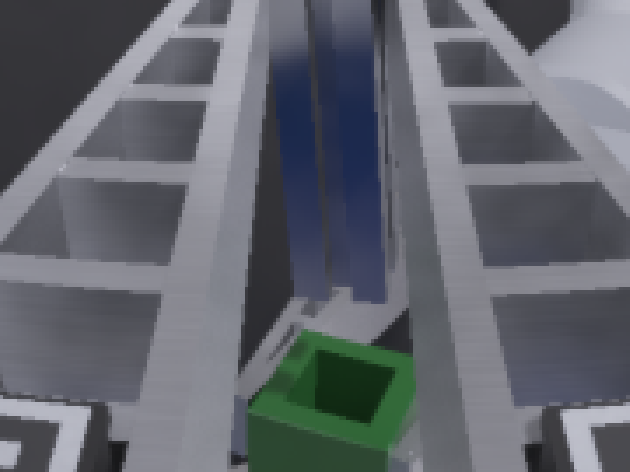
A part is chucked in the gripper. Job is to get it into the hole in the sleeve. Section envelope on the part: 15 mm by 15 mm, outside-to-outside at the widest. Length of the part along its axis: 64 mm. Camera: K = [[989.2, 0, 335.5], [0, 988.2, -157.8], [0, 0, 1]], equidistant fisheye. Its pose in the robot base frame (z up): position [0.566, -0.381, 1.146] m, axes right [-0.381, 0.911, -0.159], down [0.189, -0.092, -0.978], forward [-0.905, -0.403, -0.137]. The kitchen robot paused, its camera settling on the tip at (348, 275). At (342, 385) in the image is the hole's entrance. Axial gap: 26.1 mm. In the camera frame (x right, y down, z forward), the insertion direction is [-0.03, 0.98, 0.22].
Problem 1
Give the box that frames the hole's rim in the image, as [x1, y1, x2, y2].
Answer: [283, 347, 398, 425]

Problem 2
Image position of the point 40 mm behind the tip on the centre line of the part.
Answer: (333, 60)

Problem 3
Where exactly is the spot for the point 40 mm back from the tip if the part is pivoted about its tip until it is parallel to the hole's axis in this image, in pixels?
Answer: (359, 64)

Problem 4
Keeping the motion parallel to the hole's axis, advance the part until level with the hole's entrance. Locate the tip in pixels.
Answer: (342, 384)

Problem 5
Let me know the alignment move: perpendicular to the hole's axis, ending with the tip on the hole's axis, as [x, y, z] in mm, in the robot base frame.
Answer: [0.2, 0.0, 0.0]

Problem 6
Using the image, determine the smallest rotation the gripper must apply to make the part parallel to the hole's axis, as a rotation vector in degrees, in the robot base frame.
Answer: [-6, 0, 0]

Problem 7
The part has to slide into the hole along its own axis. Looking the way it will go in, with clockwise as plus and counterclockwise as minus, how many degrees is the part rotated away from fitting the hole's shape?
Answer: -10°

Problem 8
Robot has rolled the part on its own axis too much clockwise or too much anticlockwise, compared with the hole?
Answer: anticlockwise
